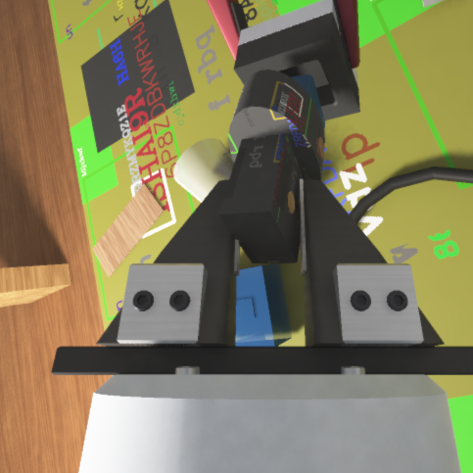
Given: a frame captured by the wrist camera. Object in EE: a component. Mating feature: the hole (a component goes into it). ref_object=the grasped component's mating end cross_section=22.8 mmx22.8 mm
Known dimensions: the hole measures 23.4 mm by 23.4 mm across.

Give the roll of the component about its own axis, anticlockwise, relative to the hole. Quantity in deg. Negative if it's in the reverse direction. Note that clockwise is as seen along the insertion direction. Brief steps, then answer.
Across its tip, its midline runs from (261, 108) to (318, 99)
Matched to the hole, that would run from (262, 110) to (317, 96)
So it's rolled about 6° clockwise
Answer: -6
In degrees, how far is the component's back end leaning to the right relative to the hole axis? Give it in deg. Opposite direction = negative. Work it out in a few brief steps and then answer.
Tip at (289, 104)
50 mm back along its center line: (265, 214)
If it were straight, that would be at (280, 226)
The difference has a component of 15.1 px to the left
At about 3.46 px/mm, that's 15.1 / 3.46 = 4.4 mm
Its back end leans asin(4.4 / 50) = 5° that way, so its tip points to the right
Answer: -5
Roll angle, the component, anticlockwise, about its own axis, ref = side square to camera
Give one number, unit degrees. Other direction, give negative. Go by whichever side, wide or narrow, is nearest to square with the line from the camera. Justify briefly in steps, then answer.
Across its tip, its midline runs from (261, 108) to (318, 99)
Square to the camera, that would run from (260, 97) to (318, 110)
So it's rolled about 26° anticlockwise
Answer: 26
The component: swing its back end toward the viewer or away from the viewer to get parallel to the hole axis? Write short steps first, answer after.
Tip at (289, 104)
50 mm back along its center line: (265, 214)
If it were straight, that would be at (280, 226)
The difference has a component of 9.4 px toward the viewer
At about 1.59 px/mm, that's 9.4 / 1.59 = 5.9 mm
Its back end leans asin(5.9 / 50) = 7° that way, so its tip points away from the viewer
Answer: away
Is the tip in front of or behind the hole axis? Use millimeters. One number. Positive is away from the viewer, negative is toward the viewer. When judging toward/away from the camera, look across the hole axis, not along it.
-6.7
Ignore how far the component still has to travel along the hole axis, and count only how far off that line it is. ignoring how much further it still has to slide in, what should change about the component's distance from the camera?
make it farther
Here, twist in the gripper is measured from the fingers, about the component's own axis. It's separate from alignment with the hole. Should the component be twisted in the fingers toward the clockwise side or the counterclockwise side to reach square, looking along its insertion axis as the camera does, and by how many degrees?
the clockwise side, 18 degrees
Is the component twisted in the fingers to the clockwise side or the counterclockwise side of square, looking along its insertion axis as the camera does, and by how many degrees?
the counterclockwise side, 18 degrees
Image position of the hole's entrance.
(299, 91)
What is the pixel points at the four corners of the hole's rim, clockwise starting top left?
(260, 78), (318, 60), (336, 104), (284, 117)
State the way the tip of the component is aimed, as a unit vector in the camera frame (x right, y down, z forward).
[0.16, -0.76, 0.62]
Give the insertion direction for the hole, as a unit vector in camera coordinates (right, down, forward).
[0.08, -0.84, 0.54]
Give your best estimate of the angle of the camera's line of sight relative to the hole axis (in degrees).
43
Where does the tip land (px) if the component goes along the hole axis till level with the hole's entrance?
(290, 78)
